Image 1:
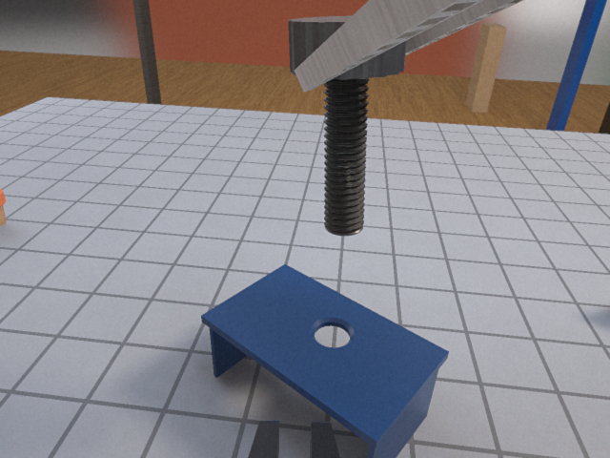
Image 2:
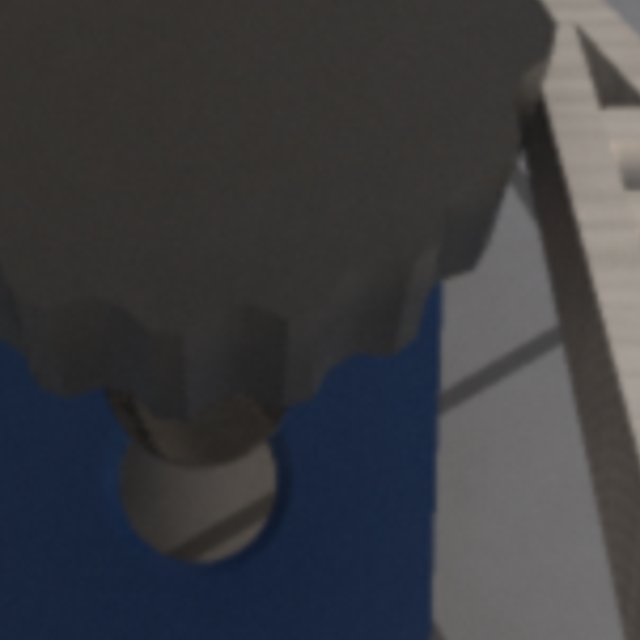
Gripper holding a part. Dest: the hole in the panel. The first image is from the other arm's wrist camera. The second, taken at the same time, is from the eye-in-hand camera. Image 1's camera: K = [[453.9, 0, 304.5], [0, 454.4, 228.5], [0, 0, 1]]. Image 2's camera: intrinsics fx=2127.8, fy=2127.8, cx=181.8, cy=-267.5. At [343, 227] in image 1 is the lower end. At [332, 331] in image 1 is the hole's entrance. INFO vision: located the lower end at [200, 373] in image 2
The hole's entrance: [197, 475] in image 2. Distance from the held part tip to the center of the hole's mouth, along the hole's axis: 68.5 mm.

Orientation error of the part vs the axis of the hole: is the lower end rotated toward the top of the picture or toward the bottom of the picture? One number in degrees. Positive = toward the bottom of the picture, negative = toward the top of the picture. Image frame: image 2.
4
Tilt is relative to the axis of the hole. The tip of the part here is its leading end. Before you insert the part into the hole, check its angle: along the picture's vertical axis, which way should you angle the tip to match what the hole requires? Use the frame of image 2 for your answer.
Up
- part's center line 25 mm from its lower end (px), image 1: [344, 180]
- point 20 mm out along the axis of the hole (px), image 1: [334, 304]
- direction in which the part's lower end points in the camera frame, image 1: [0.02, 0.89, 0.46]
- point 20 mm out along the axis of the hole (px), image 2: [193, 449]
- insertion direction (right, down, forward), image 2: [0.03, 0.47, 0.88]
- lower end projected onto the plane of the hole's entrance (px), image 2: [210, 479]
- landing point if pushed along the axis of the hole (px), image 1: [334, 330]
